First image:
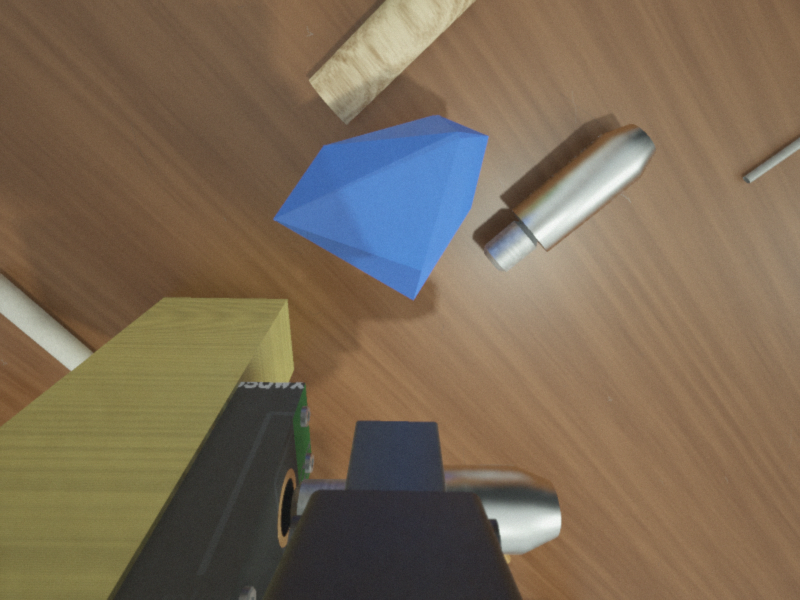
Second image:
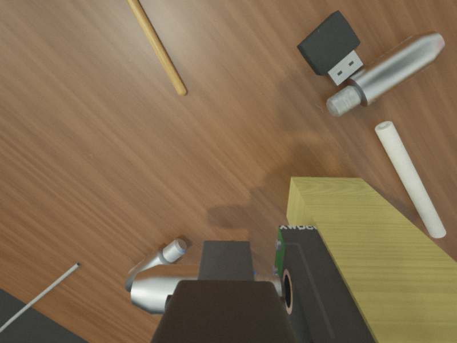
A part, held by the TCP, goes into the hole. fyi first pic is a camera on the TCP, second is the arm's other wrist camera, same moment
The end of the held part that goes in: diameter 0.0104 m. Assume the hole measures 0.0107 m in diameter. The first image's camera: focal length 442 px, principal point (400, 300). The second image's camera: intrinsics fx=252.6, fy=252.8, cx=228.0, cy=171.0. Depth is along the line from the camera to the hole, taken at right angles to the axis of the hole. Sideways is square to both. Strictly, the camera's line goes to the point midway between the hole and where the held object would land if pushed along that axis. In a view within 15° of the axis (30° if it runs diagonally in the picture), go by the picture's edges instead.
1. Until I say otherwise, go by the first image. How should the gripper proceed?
It's lined up and straight, so push it straight in.
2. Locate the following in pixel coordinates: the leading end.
(294, 506)
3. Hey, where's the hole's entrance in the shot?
(287, 506)
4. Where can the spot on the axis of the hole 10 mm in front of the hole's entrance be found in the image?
(337, 507)
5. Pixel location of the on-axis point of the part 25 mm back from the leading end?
(419, 507)
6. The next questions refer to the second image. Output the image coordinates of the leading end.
(283, 290)
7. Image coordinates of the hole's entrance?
(287, 290)
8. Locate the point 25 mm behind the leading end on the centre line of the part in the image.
(211, 289)
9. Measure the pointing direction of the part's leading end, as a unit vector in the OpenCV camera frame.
[1.00, 0.01, -0.01]
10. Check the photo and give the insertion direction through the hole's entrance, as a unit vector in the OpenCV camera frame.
[1.00, 0.02, 0.00]
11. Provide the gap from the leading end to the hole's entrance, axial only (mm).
1.5
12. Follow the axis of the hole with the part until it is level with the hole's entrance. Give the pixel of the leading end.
(287, 291)
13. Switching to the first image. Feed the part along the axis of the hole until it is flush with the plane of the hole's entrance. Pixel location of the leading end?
(287, 506)
